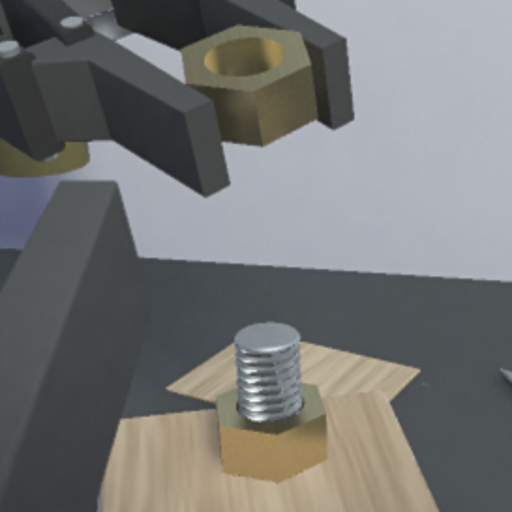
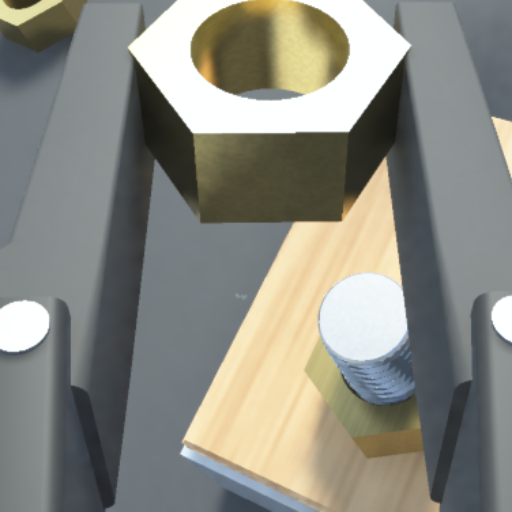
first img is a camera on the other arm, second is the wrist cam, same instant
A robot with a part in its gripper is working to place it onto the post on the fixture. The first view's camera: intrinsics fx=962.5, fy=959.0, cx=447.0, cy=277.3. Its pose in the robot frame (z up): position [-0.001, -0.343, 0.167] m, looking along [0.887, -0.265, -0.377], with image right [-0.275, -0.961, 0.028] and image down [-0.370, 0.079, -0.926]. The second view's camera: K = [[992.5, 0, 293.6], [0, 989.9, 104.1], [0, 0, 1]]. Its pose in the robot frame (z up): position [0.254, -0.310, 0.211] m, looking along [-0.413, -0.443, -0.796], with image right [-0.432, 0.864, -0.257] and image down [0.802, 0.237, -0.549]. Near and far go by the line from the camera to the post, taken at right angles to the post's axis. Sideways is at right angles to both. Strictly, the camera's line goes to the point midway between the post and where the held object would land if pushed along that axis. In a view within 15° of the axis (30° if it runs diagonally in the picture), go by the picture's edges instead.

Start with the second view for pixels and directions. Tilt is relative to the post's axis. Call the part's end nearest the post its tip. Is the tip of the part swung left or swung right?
It's swung left.
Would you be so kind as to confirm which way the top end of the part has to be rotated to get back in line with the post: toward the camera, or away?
Toward
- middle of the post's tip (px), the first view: (267, 335)
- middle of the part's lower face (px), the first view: (254, 112)
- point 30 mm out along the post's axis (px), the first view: (261, 217)
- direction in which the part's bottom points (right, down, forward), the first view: [0.02, 0.75, 0.67]
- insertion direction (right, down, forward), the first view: [-0.03, 0.93, 0.38]
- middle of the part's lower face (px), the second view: (270, 137)
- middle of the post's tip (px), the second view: (364, 315)
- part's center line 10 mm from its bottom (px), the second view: (270, 72)
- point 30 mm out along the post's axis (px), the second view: (319, 231)
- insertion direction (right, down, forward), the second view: [0.26, 0.55, 0.80]
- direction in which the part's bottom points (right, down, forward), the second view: [-0.01, 0.73, 0.68]
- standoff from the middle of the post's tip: 54 mm
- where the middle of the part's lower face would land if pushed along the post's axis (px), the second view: (365, 317)
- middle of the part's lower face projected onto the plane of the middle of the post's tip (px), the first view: (265, 335)
